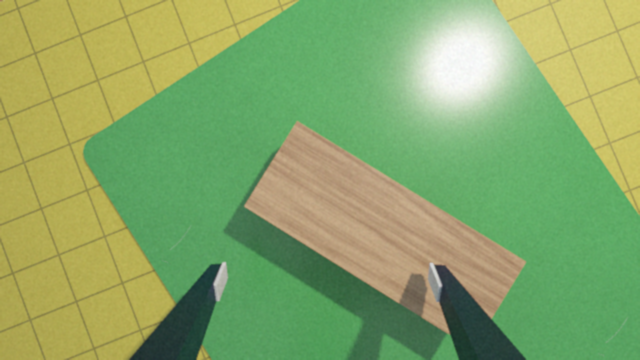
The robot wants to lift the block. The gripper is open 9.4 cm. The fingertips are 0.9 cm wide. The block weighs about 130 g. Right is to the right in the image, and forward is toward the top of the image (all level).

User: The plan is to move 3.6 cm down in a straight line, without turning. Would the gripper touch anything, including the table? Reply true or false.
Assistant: true
